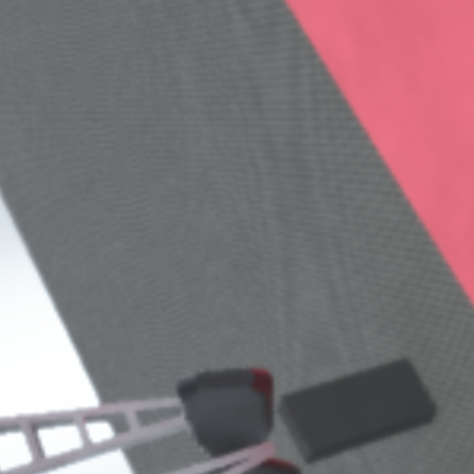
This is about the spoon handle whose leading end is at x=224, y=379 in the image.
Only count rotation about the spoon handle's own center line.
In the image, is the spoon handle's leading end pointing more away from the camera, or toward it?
toward
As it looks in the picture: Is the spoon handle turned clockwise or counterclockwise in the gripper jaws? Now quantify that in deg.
clockwise, 13.6°
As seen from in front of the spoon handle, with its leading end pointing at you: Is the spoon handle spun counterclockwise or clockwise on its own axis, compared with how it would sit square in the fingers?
clockwise
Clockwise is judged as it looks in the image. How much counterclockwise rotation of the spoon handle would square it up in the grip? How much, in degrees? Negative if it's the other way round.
+13.6
